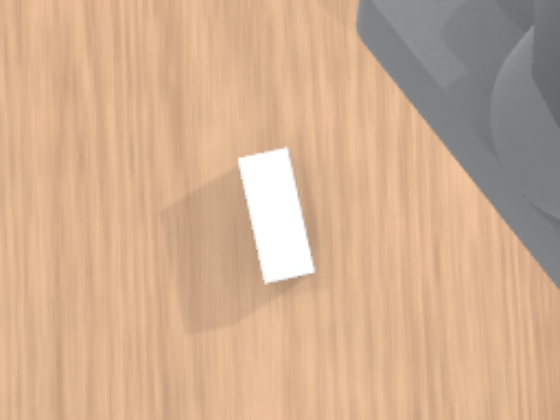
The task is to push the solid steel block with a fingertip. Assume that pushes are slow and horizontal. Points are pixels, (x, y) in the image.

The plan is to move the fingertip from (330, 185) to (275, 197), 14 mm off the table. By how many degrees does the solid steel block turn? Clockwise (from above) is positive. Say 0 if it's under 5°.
-28
